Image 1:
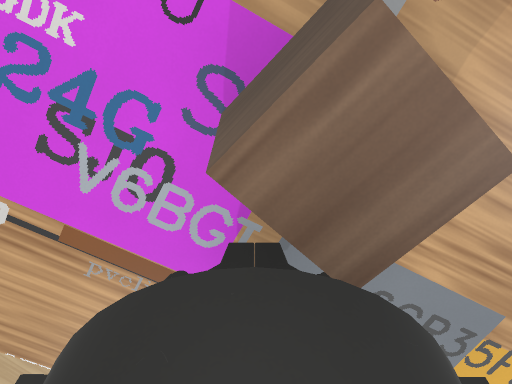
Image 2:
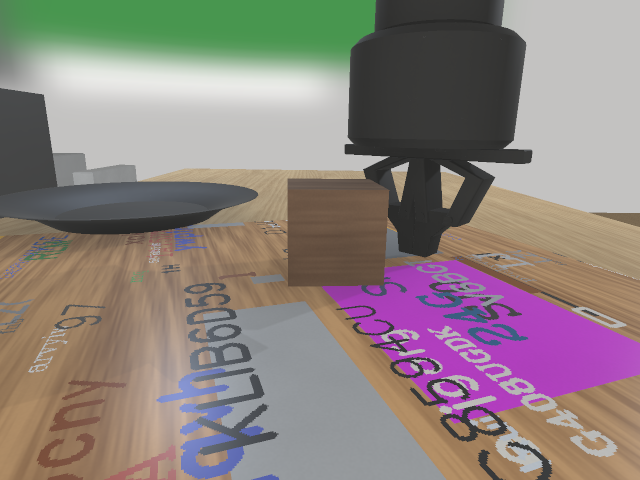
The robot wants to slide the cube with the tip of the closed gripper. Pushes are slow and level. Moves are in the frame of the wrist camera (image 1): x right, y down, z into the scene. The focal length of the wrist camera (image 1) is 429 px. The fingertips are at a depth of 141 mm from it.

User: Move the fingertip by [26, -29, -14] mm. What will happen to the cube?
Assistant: It slides, and turns counterclockwise by about 40° (seen from above).
